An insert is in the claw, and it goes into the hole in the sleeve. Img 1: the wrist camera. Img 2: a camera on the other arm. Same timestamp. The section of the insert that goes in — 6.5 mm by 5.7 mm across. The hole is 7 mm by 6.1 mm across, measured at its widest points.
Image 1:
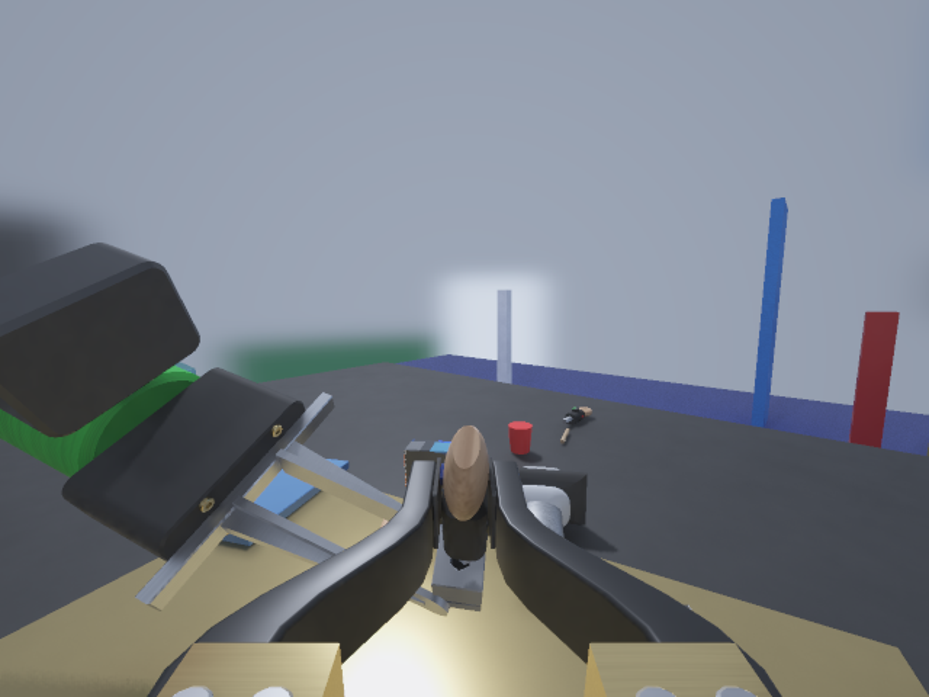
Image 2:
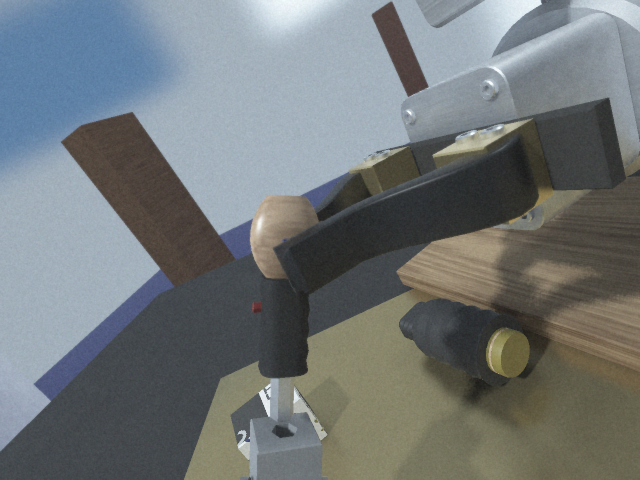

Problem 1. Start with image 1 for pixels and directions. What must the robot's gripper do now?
Move the insert 2 mm to the left. Then guide it straight in.
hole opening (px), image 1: (460, 558)
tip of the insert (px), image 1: (465, 553)
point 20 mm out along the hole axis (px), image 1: (459, 533)
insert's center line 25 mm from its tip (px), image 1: (466, 519)
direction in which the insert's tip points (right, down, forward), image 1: [0.00, 0.74, 0.68]
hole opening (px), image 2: (284, 430)
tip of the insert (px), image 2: (281, 416)
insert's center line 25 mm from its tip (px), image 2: (283, 327)
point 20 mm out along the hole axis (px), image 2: (286, 358)
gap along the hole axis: 3 mm
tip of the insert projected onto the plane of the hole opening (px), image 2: (281, 427)
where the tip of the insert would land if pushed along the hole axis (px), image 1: (465, 557)
